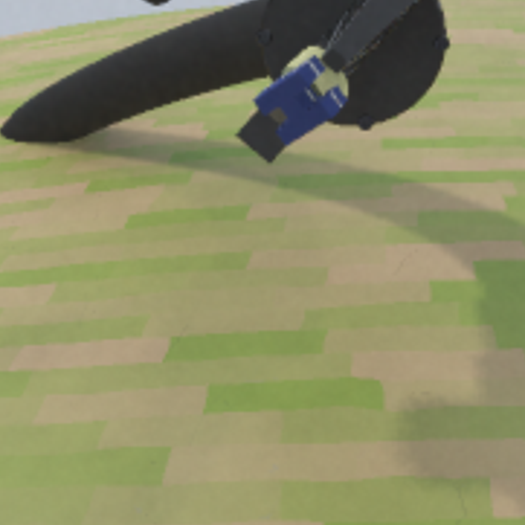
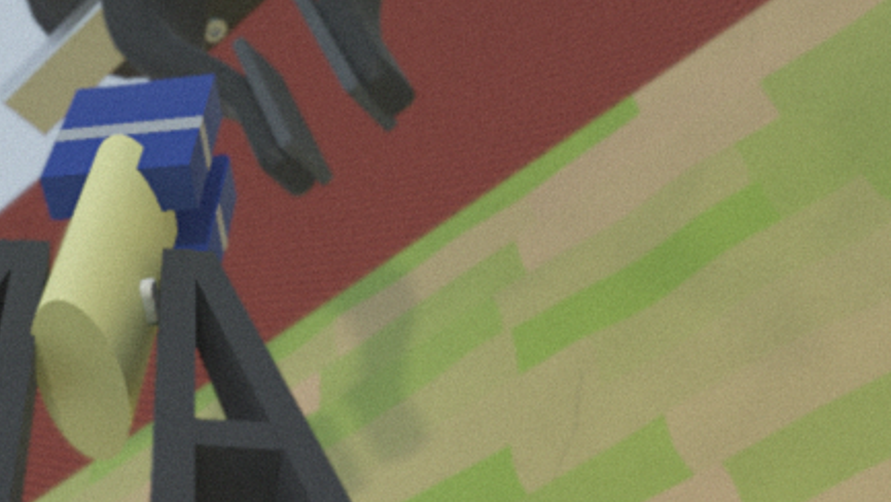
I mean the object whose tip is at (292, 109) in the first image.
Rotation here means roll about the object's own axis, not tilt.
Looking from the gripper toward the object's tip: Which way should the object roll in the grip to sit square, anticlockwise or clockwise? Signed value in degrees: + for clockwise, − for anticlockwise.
15
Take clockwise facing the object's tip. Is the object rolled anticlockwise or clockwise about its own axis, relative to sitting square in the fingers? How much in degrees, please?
clockwise, 15°
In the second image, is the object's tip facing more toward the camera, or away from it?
away
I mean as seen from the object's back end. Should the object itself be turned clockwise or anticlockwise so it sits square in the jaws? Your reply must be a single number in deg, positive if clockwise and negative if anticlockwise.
15
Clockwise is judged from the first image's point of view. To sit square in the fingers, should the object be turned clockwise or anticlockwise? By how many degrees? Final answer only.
anticlockwise, 15°
